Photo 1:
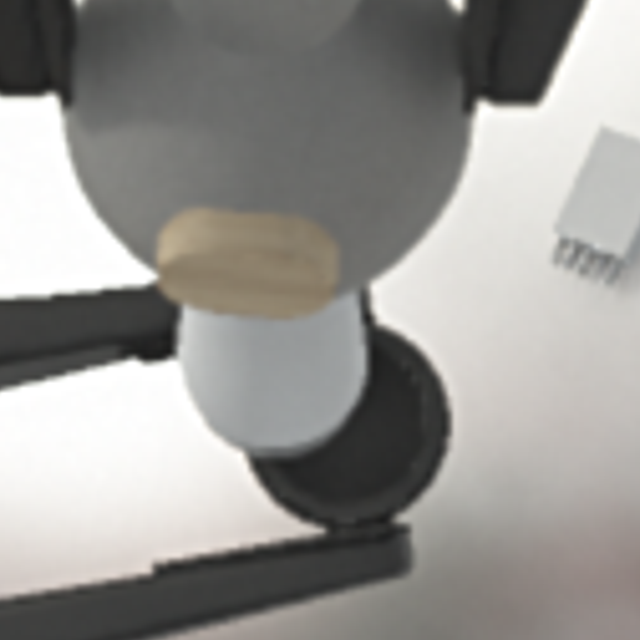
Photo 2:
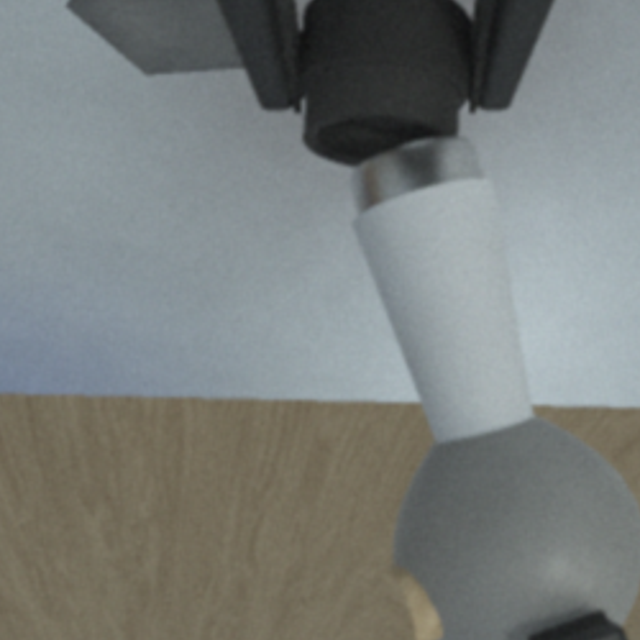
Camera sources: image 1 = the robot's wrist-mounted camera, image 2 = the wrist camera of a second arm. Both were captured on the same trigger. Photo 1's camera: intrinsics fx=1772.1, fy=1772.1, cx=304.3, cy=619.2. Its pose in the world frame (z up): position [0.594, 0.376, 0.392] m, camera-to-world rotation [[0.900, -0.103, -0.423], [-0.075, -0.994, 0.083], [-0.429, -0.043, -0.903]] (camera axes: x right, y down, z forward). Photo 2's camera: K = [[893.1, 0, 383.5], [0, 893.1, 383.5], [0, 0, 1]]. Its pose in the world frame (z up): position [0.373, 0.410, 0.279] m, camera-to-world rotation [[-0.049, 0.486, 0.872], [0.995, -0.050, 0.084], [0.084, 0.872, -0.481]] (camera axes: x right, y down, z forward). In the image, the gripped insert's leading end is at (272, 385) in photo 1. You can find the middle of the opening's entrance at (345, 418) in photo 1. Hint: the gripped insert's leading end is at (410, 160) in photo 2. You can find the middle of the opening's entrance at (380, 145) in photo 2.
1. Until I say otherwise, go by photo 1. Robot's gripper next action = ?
Swing the gripped insert's tail end 19° down in the image, pivoting on its tip. Move the gripped insert 10.3 mm right and 4.1 mm down in the image. Then slide it straight in.
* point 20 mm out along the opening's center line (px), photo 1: (347, 405)
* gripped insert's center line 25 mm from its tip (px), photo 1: (271, 302)
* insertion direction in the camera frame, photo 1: [0.01, -0.03, 1.00]
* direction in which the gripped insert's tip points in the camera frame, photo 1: [-0.01, 0.30, 0.96]
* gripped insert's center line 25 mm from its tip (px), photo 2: (448, 300)
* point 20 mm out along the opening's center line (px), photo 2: (374, 251)
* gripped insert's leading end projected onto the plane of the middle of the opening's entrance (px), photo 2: (412, 127)
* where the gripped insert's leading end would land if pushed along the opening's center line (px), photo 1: (273, 389)
